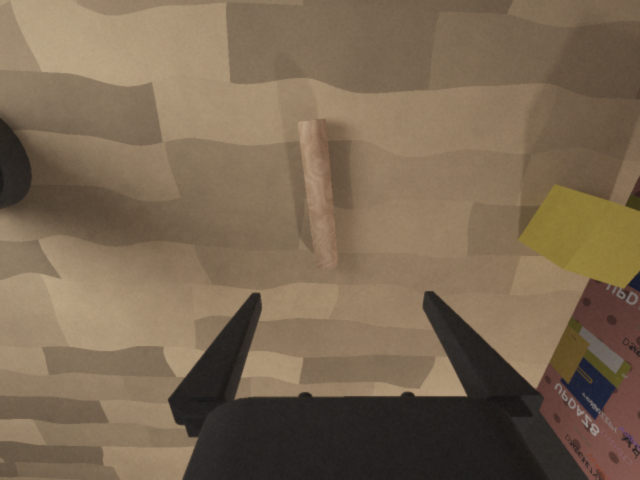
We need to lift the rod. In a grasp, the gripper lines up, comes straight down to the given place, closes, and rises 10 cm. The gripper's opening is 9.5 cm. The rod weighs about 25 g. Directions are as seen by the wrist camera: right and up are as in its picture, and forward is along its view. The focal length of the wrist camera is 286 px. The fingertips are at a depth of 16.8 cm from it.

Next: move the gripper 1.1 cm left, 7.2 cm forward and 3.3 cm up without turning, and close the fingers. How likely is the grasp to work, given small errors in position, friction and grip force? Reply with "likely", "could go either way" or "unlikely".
unlikely
